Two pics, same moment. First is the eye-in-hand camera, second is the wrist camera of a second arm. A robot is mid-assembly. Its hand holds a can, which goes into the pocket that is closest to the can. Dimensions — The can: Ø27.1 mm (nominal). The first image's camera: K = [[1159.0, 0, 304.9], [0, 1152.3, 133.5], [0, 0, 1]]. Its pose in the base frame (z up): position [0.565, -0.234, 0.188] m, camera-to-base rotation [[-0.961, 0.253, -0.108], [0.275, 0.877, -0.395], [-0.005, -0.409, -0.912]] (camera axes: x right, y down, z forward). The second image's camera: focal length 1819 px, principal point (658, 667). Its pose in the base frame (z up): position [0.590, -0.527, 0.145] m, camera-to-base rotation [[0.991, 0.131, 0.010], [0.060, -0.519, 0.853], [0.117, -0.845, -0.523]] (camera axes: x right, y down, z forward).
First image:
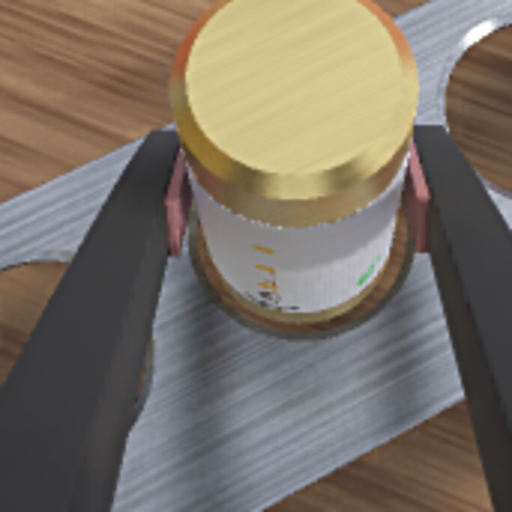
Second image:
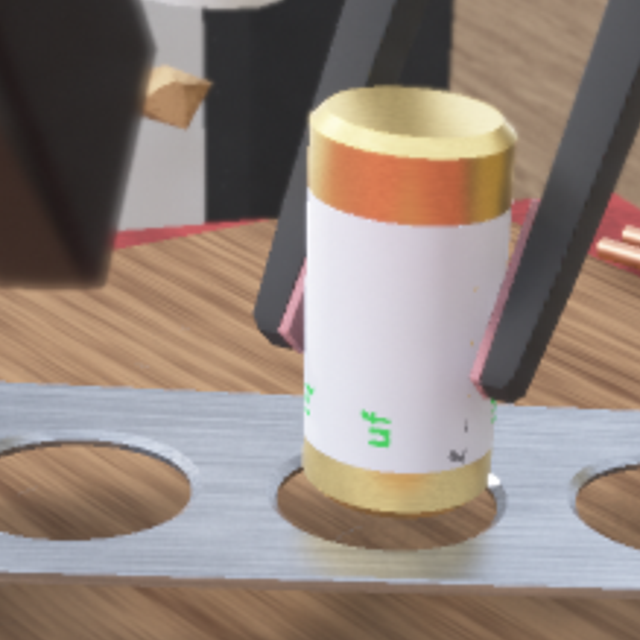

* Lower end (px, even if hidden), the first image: (300, 239)
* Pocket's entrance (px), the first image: (302, 228)
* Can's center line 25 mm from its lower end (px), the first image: (297, 176)
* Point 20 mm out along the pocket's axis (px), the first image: (300, 178)
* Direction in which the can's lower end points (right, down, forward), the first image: [0.01, 0.41, 0.91]
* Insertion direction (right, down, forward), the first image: [0.00, 0.41, 0.91]
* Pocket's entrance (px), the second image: (388, 493)
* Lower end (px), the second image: (396, 481)
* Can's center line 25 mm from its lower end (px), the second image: (404, 320)
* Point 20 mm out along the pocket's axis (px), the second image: (393, 365)
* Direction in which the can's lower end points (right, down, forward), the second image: [-0.12, 0.84, 0.52]
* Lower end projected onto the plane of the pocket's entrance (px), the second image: (396, 488)
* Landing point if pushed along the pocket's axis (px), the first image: (300, 241)

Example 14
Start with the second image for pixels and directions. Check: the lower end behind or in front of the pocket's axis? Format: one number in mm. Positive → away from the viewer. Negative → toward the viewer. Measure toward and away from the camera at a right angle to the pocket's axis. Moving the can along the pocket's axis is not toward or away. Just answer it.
1.8

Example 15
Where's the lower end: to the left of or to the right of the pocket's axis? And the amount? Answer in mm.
1.2 mm right

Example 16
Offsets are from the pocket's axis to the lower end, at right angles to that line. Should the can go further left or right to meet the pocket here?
left

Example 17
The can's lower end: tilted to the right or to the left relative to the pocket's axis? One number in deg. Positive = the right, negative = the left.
0

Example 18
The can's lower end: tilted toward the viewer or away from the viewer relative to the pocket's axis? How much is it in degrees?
0°

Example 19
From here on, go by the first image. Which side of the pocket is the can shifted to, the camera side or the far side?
The camera side, 2.1 mm.

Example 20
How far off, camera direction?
2.1 mm too close to the camera.
